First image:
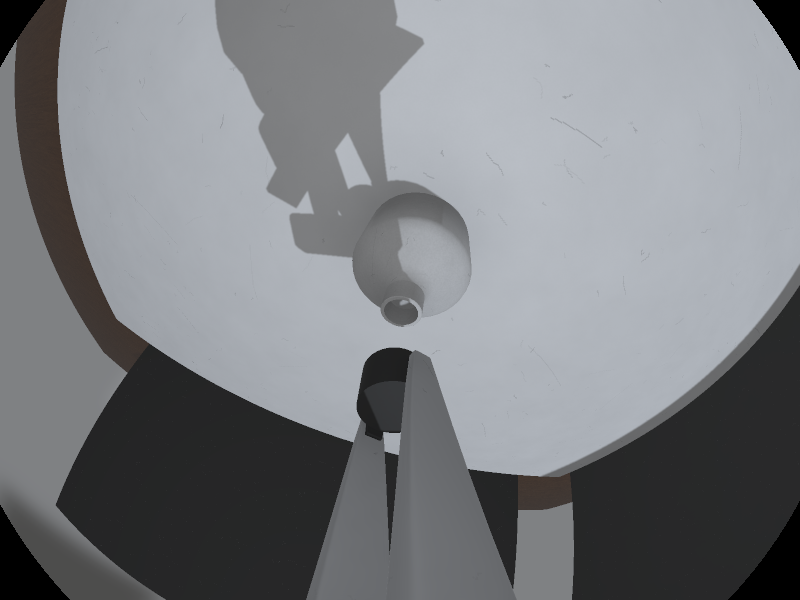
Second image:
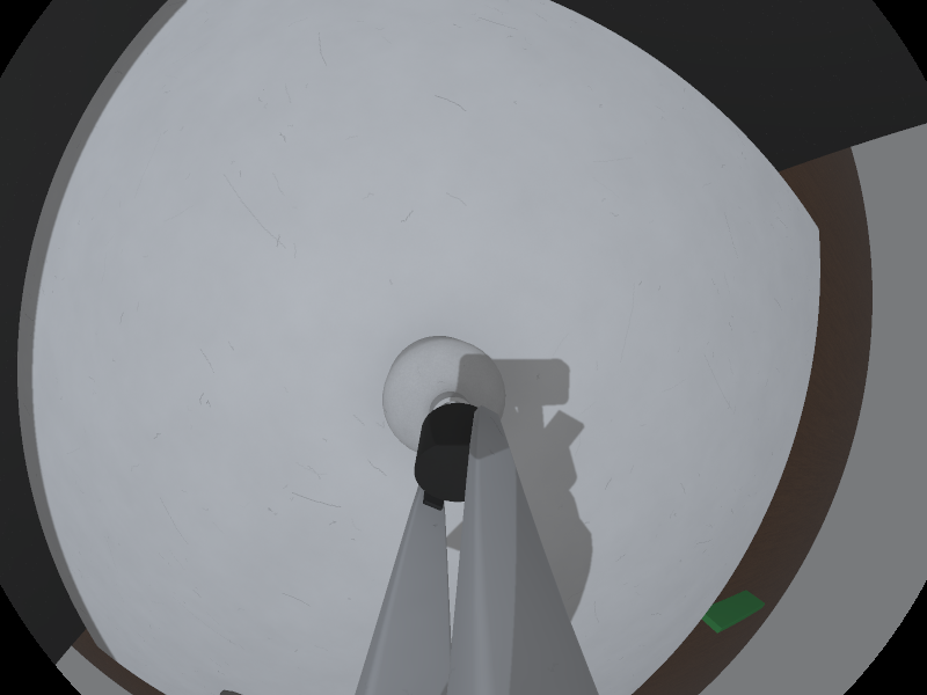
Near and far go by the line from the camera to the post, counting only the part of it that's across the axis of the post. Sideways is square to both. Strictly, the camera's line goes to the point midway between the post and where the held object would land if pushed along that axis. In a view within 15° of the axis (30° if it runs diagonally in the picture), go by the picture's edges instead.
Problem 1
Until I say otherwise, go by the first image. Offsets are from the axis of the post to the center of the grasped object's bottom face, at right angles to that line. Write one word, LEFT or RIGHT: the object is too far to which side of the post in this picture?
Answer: RIGHT
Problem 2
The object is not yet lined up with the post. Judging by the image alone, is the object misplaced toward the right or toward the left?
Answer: Toward the right
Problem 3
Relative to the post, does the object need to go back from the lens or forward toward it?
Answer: Forward toward the lens, 3 mm.
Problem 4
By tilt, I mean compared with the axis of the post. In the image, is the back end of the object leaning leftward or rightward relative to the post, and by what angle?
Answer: Rightward, 6°
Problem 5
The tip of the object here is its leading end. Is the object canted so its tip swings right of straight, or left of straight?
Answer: Left
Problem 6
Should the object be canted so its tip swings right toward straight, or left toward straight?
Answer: Right
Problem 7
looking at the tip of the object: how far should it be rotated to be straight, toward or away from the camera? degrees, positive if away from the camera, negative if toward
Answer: -19°
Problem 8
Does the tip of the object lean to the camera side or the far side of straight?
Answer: It leans to the far side, by 19°.
